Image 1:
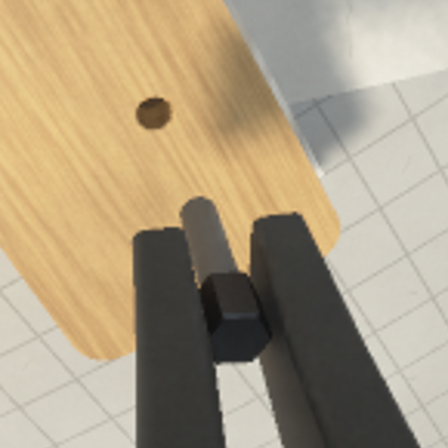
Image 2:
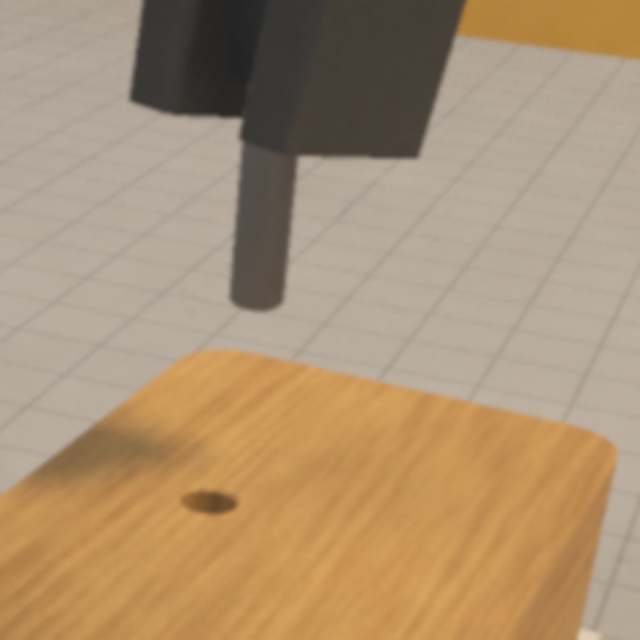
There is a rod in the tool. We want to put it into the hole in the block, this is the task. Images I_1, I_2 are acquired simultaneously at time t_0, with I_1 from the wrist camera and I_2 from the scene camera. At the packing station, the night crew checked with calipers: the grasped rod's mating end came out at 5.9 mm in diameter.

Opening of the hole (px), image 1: (154, 114)
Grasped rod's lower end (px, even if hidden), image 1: (197, 211)
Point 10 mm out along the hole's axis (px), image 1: (162, 141)
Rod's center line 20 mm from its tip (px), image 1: (219, 281)
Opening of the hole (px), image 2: (208, 500)
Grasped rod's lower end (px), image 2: (256, 303)
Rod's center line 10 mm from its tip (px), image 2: (264, 212)
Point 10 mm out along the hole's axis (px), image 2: (217, 414)
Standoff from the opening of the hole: 20 mm
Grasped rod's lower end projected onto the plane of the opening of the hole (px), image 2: (237, 469)
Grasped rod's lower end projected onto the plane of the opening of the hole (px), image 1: (180, 153)
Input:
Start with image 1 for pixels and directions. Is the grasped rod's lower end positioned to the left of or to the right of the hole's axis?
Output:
Right
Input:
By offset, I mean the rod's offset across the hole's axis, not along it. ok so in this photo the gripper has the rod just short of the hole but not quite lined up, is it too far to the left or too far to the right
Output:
too far to the right
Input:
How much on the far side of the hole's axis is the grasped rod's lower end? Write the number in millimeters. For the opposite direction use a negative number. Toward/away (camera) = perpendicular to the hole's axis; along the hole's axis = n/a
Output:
9
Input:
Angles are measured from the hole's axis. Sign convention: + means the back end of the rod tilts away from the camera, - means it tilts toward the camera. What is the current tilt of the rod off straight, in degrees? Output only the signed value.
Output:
-2
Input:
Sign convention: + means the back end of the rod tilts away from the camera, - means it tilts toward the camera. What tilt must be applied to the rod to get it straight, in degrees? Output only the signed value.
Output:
+2
